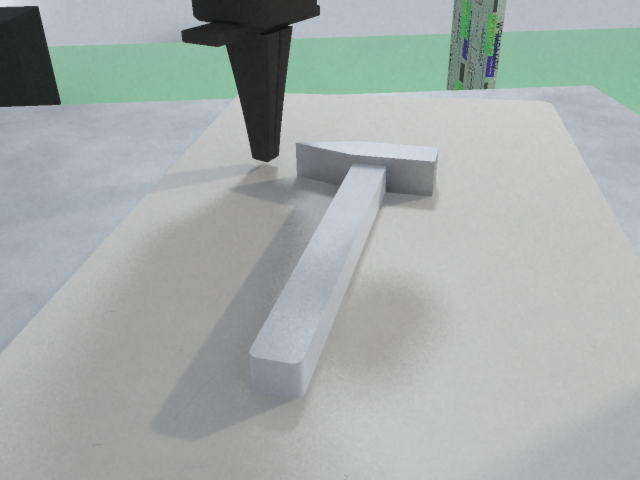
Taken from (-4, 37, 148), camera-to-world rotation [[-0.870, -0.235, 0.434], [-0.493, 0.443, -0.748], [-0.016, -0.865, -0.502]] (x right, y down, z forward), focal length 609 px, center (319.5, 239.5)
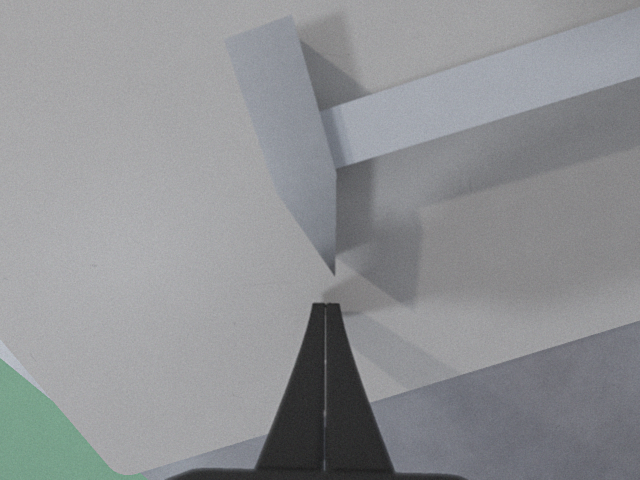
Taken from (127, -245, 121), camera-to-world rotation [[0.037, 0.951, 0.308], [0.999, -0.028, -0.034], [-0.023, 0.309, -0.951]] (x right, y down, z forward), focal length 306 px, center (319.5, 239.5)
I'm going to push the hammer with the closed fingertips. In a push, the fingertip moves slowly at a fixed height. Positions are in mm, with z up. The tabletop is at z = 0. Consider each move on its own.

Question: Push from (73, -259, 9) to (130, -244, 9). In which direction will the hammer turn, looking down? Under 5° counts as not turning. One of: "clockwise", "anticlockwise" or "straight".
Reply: straight

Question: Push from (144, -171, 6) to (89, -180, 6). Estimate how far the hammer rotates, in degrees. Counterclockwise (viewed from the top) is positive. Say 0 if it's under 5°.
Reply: 26

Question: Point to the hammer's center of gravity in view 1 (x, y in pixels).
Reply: (373, 174)
